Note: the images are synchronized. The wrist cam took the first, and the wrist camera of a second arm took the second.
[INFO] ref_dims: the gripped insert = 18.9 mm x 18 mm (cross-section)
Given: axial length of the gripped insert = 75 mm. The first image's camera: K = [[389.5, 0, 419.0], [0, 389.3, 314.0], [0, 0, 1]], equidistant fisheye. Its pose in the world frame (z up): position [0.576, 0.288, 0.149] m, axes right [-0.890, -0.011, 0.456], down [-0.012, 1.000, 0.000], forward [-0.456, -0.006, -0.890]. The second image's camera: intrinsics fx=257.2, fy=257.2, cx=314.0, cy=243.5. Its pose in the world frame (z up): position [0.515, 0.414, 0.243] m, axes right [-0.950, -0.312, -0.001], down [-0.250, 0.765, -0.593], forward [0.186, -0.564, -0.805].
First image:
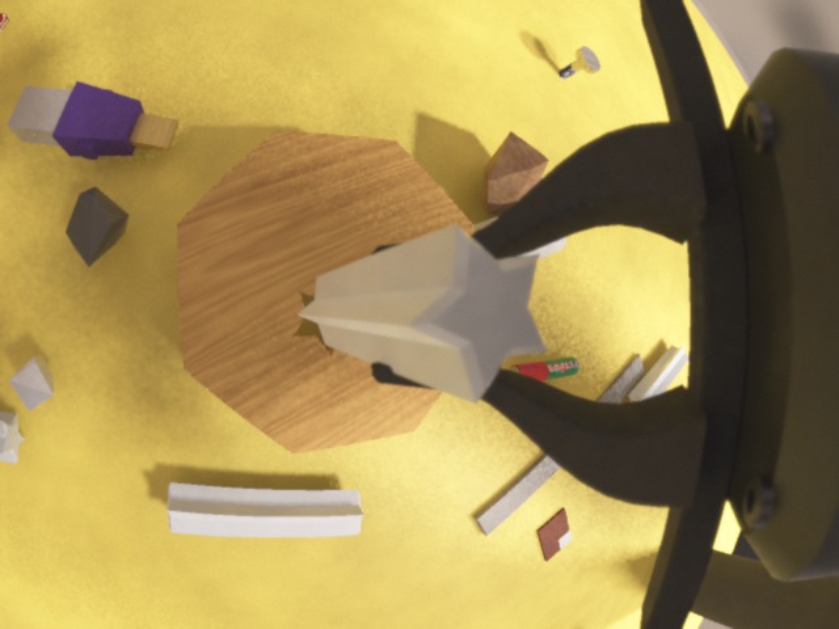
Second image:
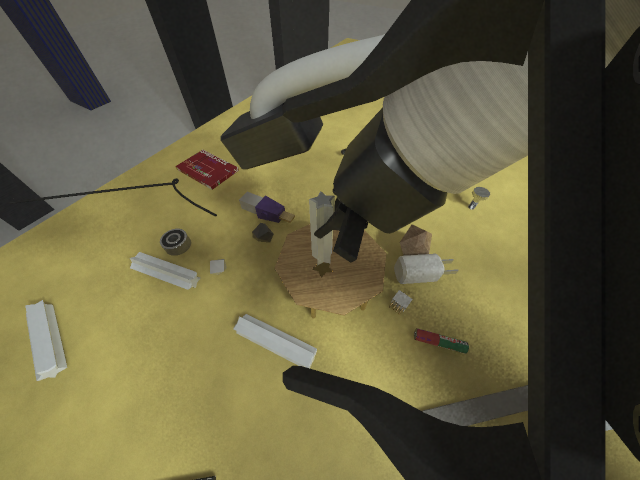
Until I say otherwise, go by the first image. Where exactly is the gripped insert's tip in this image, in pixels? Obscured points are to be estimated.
[330, 309]
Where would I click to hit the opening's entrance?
[325, 318]
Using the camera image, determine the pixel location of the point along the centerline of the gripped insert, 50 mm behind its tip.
[400, 310]
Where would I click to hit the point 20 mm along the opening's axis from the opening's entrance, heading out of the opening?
[343, 319]
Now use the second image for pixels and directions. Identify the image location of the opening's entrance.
[322, 267]
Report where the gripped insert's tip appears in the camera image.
[322, 257]
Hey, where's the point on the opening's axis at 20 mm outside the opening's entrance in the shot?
[323, 255]
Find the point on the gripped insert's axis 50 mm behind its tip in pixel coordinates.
[322, 222]
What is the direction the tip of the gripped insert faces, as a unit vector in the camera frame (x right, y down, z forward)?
[0.02, 0.59, 0.81]
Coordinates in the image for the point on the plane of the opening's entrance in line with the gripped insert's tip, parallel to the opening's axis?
[322, 264]
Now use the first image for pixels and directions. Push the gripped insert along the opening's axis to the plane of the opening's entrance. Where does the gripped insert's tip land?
[321, 309]
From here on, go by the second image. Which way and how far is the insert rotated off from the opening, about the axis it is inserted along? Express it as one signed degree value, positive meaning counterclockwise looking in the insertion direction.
-19°
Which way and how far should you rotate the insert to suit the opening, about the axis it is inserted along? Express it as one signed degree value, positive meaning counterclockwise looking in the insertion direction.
+19°
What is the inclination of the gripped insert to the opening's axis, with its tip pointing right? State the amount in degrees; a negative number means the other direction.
1
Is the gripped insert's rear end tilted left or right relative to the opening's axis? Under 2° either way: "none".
none
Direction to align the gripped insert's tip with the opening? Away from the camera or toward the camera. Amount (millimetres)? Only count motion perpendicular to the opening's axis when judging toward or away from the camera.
Toward, 3.0 mm
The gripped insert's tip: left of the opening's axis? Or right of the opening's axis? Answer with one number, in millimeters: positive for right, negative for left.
-0.8
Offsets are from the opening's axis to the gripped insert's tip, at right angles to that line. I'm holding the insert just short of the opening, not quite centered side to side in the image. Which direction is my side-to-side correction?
Rightward.
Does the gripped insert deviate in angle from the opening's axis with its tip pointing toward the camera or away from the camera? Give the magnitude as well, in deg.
Away, 1°
